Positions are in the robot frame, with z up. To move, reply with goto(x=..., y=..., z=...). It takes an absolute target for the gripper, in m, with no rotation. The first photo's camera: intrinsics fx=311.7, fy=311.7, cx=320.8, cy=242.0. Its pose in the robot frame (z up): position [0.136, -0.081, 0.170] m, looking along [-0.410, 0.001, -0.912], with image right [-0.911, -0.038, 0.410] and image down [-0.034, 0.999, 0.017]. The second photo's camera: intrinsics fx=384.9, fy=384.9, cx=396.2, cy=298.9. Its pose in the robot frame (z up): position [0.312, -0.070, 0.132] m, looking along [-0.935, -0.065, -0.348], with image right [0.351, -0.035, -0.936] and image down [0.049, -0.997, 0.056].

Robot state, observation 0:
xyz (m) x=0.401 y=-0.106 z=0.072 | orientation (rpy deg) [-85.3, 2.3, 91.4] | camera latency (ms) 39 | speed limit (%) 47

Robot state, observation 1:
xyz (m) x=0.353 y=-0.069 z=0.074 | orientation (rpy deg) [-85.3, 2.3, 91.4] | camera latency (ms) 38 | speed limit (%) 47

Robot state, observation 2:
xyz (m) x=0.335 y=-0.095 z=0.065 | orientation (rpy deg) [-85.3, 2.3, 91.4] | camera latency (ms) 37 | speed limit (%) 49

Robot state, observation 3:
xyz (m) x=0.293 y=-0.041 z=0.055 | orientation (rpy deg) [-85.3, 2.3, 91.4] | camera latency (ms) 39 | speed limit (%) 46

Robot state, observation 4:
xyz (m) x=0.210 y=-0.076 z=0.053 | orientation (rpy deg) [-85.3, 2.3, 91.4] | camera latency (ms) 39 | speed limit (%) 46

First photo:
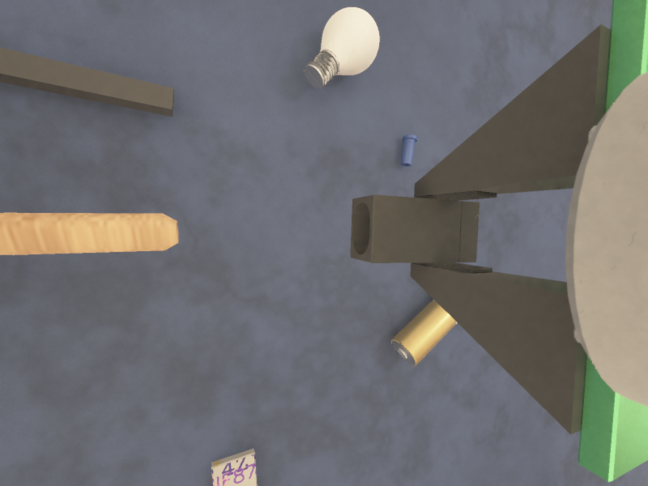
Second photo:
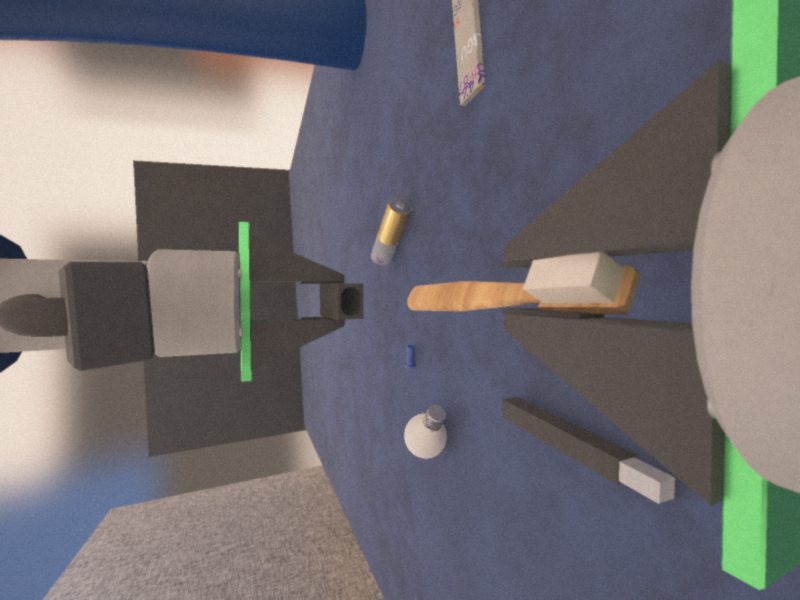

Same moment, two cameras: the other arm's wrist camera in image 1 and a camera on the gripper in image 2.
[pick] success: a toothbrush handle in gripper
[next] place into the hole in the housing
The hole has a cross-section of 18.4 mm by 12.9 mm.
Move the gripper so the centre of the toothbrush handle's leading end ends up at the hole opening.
goto(x=0.151, y=-0.080, z=0.070)

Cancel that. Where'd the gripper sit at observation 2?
x=0.335 y=-0.095 z=0.065

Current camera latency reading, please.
39 ms
